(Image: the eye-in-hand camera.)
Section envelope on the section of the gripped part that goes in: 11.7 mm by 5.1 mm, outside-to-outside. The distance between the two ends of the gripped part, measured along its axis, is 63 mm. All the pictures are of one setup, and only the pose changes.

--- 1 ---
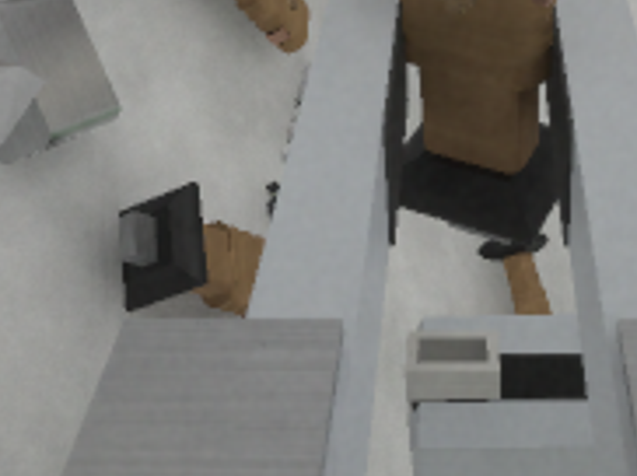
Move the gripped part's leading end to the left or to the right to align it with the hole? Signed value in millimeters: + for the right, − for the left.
-6.3

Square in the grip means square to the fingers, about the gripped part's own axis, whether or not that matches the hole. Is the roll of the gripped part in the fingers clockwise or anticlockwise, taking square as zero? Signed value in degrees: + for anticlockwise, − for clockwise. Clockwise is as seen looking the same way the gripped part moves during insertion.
-24.4

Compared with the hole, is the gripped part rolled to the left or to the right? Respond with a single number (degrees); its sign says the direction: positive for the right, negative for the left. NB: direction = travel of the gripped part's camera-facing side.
-24.5

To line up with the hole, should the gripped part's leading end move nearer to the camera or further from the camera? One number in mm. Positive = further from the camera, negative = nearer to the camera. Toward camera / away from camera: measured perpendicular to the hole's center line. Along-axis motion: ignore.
+0.3

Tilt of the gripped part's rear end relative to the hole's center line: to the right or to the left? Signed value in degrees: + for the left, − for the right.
+0.9

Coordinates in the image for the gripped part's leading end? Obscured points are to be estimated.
(484, 226)

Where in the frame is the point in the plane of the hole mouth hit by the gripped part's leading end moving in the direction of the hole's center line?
(486, 350)

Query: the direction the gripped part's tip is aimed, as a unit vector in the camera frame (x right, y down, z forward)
[0.07, 0.79, 0.61]

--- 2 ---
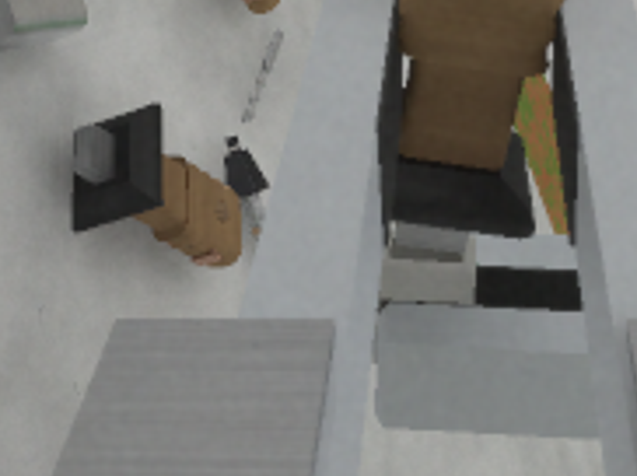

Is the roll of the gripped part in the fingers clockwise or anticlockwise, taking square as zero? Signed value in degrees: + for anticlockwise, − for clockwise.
+2.2

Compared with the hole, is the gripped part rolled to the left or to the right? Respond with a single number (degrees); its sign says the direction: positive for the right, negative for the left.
+2.3

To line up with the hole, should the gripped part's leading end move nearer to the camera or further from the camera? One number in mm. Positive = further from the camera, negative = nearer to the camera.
+7.4

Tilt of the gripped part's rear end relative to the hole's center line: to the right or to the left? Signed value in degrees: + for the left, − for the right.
-6.6

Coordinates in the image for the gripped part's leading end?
(429, 240)

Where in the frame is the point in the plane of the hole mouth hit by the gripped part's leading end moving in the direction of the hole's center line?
(426, 276)

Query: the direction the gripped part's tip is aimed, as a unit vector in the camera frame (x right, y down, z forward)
[-0.16, 0.86, 0.49]

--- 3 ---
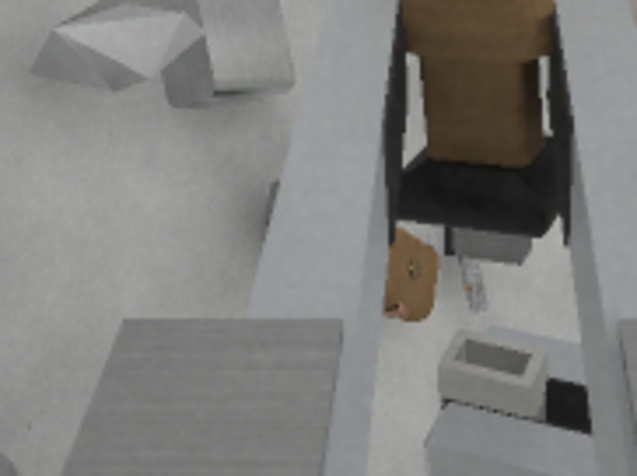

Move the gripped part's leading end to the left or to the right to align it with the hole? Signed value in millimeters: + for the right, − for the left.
-0.2

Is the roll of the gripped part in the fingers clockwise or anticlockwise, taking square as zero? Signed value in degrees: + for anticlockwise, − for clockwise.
-21.0

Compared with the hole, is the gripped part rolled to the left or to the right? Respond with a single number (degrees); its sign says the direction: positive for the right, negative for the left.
-1.2

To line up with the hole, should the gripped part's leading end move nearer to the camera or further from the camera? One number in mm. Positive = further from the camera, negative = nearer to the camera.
+6.7

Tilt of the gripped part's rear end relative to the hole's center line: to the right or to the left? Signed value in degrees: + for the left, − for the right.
+3.6

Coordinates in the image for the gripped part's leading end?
(493, 253)

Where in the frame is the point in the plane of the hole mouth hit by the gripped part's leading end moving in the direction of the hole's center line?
(494, 383)

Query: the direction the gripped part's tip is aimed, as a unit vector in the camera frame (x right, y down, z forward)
[0.09, 0.93, 0.37]

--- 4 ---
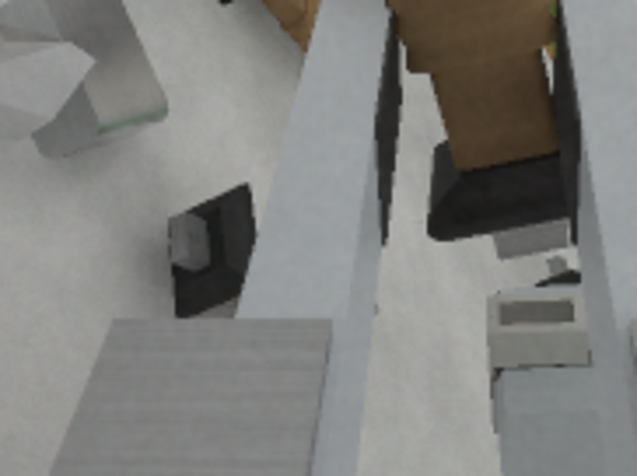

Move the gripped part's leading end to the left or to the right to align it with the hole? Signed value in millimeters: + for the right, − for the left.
0.0

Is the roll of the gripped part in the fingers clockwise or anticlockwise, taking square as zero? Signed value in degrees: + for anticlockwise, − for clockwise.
-0.6

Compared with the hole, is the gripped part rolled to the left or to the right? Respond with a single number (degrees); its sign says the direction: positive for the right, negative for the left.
-0.1

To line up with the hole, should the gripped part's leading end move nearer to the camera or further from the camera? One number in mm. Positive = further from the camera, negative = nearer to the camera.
+2.8

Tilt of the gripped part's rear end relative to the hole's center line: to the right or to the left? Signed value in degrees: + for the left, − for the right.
+10.5

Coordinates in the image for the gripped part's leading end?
(533, 246)

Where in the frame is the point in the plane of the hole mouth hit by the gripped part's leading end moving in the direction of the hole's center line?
(537, 322)

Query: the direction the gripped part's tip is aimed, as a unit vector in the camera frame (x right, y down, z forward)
[0.26, 0.89, 0.39]

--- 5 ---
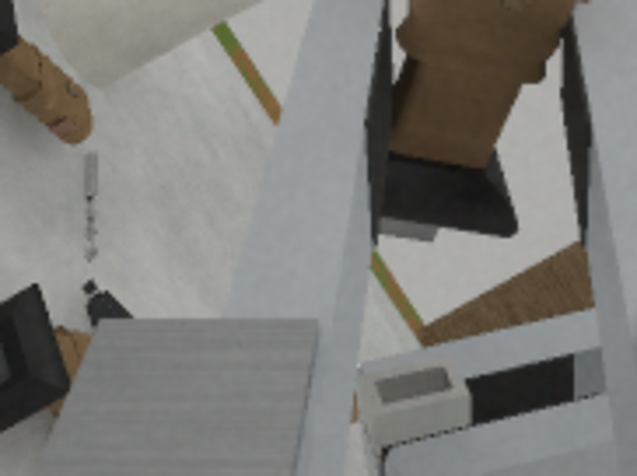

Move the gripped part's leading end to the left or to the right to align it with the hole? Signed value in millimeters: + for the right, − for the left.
+1.5

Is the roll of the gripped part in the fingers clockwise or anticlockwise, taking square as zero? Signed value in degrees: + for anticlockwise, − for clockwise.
+10.2

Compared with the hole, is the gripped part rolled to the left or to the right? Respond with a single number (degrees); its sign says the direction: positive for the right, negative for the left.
-7.4

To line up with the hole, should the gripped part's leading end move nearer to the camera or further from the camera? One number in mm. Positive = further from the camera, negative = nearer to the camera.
-6.1

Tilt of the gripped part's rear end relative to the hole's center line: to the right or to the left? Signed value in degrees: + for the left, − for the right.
-20.1

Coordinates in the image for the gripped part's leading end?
(397, 227)

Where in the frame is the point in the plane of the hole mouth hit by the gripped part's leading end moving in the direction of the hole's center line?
(404, 361)

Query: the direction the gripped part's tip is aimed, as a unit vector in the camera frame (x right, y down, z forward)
[-0.31, 0.80, 0.52]
